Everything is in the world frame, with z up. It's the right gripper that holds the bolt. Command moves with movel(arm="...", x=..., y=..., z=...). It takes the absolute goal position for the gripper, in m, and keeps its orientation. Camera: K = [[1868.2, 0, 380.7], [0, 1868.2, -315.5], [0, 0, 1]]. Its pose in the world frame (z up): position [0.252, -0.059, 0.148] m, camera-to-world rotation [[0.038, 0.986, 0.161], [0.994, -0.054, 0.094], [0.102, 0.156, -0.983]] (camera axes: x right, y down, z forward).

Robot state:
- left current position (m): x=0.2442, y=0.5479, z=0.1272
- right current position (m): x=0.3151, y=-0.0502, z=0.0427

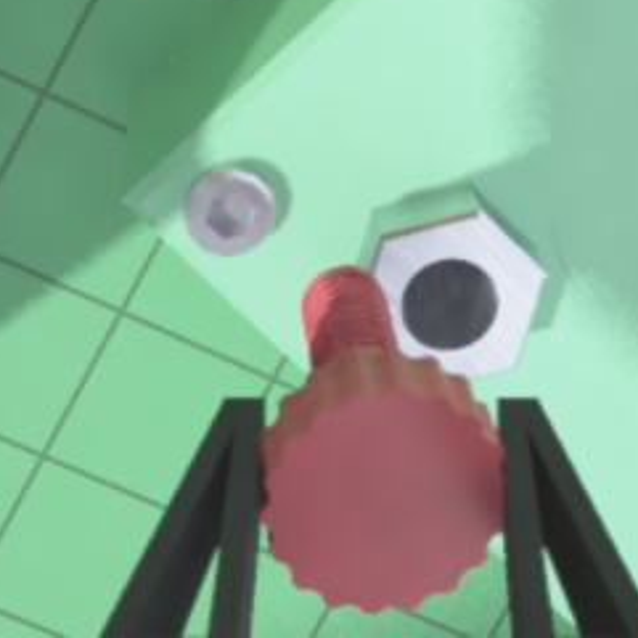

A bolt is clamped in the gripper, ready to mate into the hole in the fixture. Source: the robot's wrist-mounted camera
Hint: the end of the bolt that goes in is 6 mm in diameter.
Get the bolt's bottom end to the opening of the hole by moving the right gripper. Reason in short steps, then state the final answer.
Now at x=0.3151, y=-0.0502, z=0.0427
Move by x=0.0026, y=0.0078, z=-0.0034
x: 0.3151 + 0.0026 = 0.3177
y: -0.0502 + 0.0078 = -0.0424
z: 0.0427 - 0.0034 = 0.0393
=> movel(arm="right", x=0.3177, y=-0.0424, z=0.0393)
